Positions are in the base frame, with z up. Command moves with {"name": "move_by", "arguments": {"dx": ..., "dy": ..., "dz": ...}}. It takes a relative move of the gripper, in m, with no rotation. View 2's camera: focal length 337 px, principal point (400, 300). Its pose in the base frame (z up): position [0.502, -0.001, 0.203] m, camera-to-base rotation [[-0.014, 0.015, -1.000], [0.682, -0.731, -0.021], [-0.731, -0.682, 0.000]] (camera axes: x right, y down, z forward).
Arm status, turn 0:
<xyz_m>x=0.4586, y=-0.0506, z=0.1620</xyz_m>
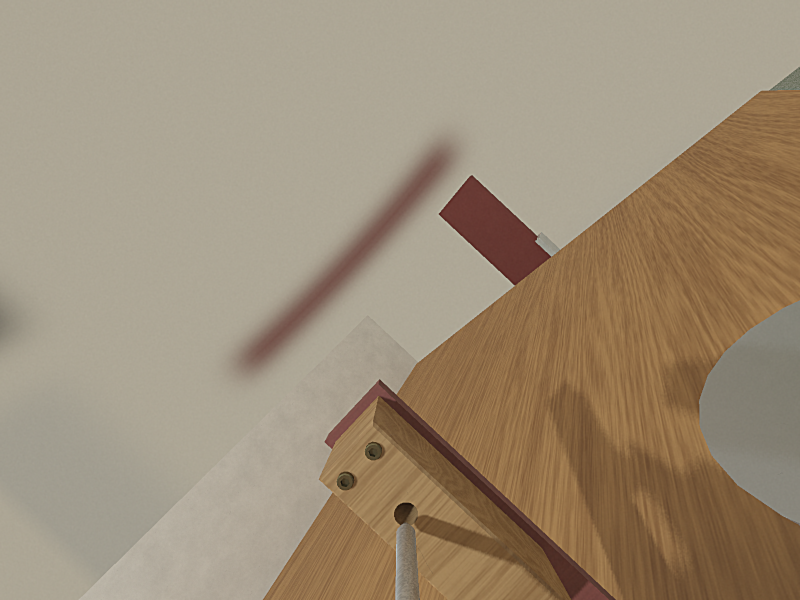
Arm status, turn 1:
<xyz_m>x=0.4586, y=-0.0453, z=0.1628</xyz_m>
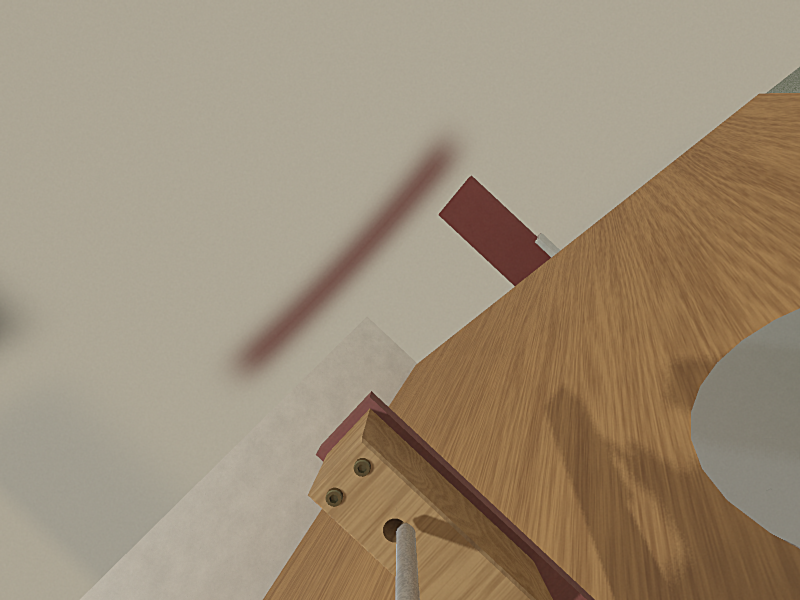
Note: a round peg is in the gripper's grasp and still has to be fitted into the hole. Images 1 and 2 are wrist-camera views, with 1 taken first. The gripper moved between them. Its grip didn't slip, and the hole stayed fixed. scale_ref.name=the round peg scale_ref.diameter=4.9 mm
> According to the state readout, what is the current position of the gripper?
x=0.4586, y=-0.0453, z=0.1628
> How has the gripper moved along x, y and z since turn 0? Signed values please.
x=0.0000, y=0.0053, z=0.0008
